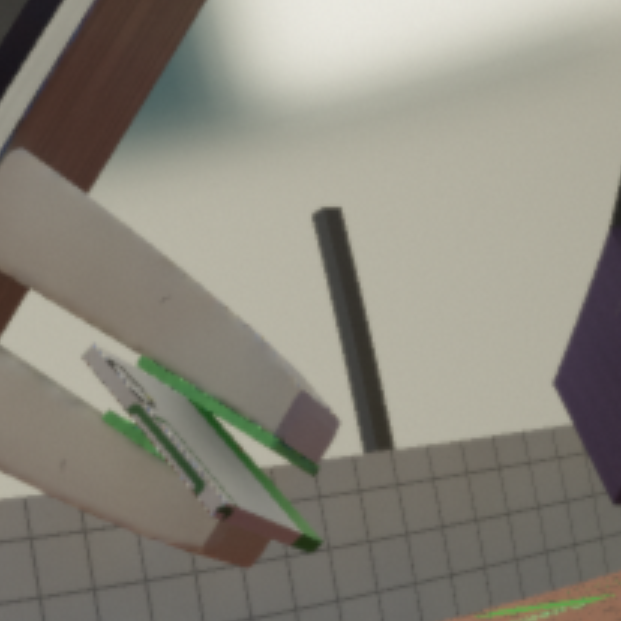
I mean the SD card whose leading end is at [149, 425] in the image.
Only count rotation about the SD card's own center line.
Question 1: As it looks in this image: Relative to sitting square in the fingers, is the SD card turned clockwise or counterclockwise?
Clockwise
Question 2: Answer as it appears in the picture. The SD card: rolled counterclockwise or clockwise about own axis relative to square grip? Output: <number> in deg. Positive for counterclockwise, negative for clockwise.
-15
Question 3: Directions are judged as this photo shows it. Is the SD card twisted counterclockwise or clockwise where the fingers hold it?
Clockwise
